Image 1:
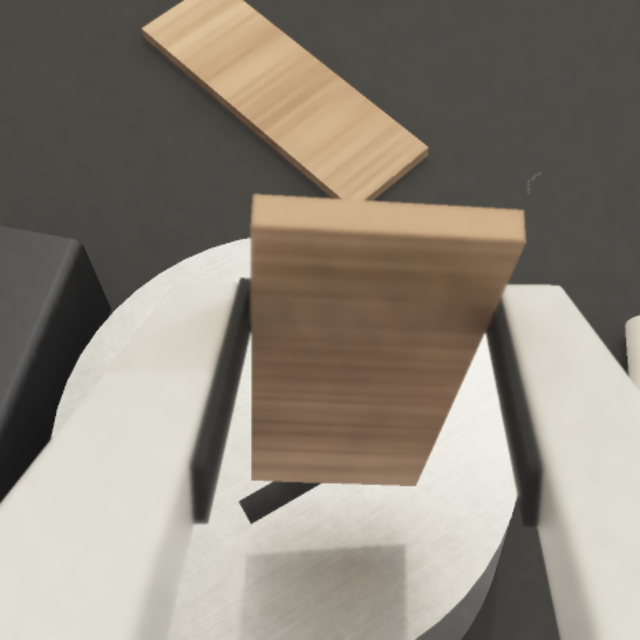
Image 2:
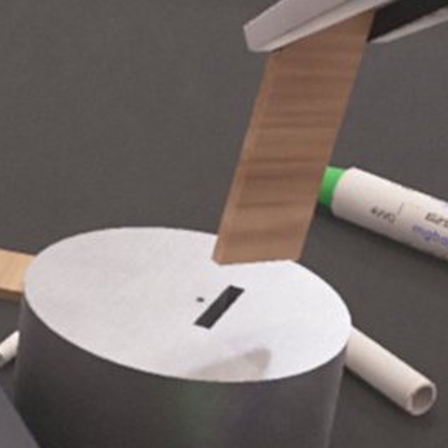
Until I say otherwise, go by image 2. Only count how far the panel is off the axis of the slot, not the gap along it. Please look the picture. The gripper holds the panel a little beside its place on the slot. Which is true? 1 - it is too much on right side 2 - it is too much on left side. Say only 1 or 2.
1

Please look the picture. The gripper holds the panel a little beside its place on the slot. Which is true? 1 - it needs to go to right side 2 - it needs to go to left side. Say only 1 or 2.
2

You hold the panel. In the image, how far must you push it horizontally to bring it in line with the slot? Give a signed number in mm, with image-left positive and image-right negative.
+6.4 mm

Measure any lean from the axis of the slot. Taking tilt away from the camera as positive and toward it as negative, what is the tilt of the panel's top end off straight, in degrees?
+1.7°

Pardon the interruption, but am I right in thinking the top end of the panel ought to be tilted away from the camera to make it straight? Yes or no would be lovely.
No

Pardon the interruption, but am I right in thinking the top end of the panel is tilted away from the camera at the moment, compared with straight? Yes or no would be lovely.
Yes

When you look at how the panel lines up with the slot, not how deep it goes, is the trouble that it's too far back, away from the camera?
No

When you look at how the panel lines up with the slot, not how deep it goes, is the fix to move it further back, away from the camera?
Yes

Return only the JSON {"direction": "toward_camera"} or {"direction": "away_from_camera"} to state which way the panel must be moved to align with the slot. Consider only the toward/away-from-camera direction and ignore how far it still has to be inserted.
{"direction": "away_from_camera"}

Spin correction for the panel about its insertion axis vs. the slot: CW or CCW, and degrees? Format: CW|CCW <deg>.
CCW 31.6

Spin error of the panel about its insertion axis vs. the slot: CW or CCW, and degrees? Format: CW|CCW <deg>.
CW 31.6

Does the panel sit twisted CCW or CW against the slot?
It sits twisted 31.6° CW.

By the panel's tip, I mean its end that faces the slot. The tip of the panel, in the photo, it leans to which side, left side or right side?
left
